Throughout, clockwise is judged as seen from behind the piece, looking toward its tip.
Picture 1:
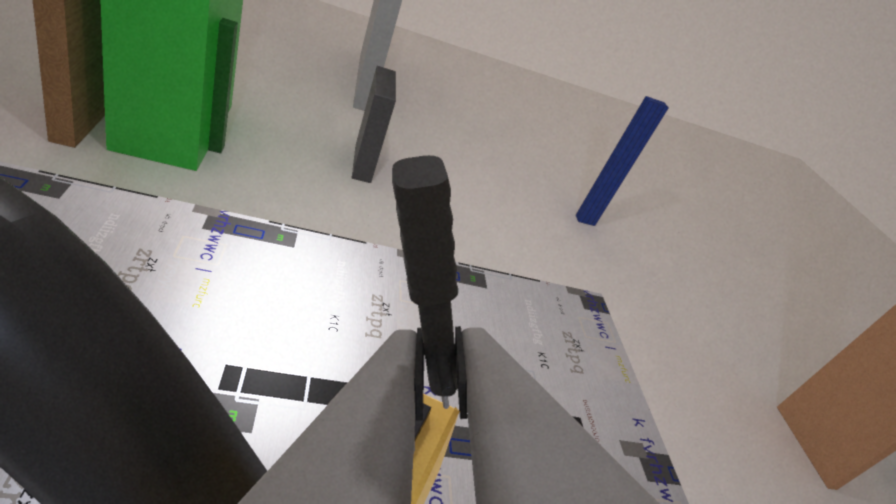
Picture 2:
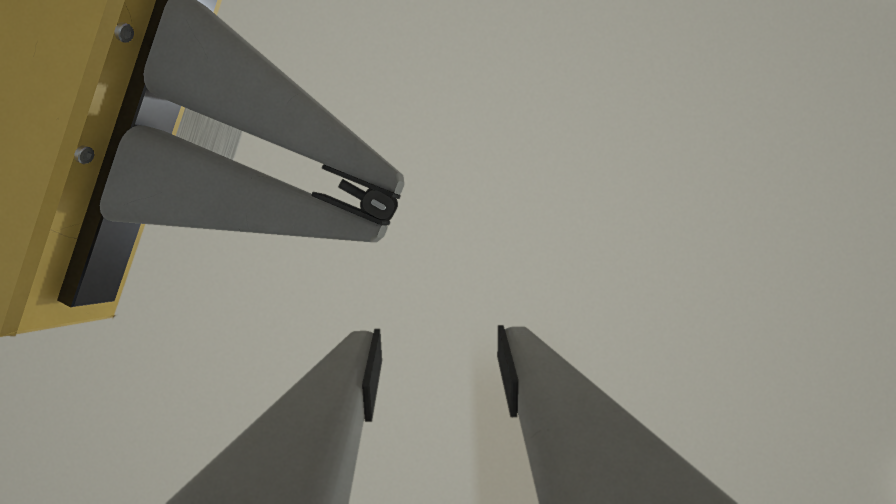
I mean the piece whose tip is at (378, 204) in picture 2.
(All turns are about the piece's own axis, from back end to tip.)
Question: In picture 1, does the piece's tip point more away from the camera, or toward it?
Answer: Away
